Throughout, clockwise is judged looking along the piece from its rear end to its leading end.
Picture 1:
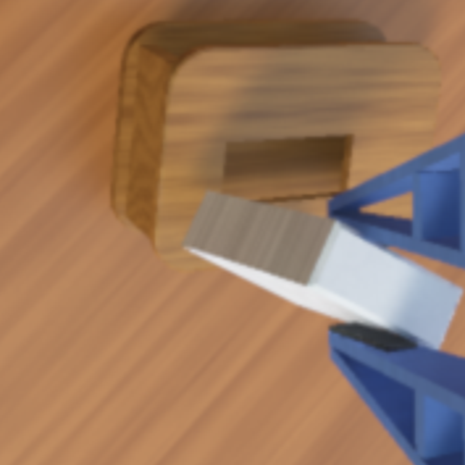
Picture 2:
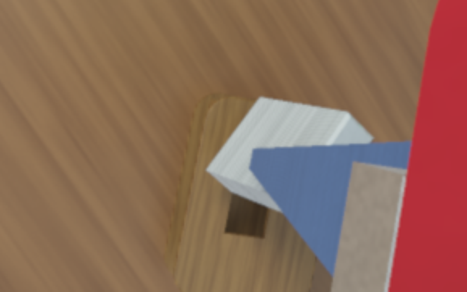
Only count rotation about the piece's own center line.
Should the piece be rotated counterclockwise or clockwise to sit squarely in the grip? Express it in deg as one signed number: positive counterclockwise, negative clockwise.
29
